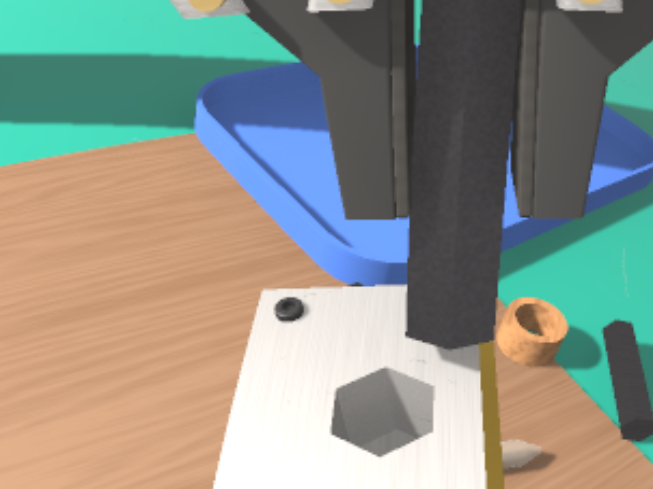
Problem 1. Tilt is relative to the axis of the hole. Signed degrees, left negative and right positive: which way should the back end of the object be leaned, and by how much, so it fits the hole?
-8°
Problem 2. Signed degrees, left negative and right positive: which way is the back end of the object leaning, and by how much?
+8°
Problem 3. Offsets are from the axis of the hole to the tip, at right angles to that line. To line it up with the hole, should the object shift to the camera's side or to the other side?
the camera's side
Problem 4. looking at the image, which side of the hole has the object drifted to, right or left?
right
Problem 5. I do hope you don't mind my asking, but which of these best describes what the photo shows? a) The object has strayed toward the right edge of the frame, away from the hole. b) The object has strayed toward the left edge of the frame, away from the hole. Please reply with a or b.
a
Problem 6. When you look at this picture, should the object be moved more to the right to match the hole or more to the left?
left
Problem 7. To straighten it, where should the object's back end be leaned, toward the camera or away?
It should be leaned toward the camera.
